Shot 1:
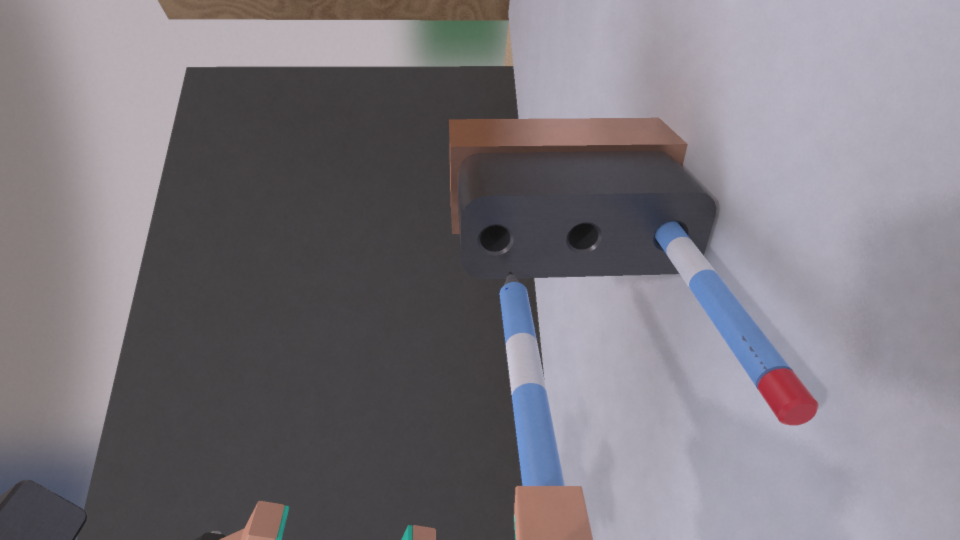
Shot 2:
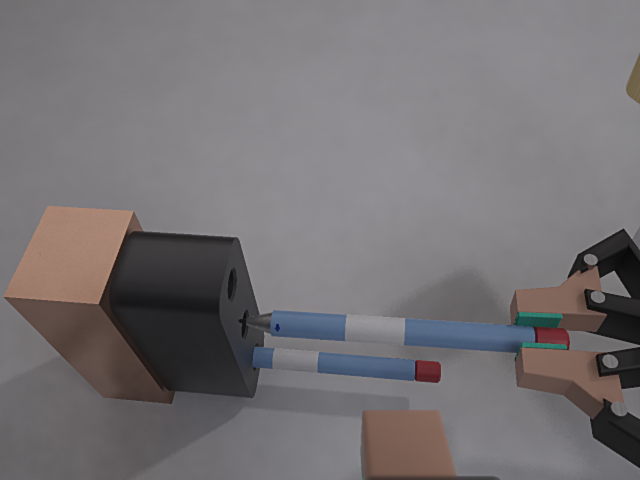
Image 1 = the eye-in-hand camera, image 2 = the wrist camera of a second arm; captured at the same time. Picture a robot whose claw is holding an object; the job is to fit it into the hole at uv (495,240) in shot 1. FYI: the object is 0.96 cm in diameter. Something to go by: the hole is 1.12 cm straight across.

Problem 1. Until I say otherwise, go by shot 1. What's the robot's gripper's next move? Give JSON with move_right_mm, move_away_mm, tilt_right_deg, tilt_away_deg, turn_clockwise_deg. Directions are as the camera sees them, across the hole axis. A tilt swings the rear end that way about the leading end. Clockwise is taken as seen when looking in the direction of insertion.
{"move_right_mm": -3.0, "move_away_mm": -12.6, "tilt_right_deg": 1, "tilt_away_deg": 0, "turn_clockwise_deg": 0}
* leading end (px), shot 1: (510, 272)
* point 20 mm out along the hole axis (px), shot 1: (501, 270)
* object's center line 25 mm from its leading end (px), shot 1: (516, 314)
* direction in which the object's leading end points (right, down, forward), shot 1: [-0.04, -0.55, 0.83]
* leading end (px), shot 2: (238, 320)
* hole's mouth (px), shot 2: (232, 285)
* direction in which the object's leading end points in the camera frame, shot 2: [-0.99, -0.05, 0.12]
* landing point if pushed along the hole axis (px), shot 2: (228, 320)
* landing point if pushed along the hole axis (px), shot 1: (509, 266)

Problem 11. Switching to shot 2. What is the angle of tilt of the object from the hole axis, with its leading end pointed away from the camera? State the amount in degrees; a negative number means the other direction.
+1
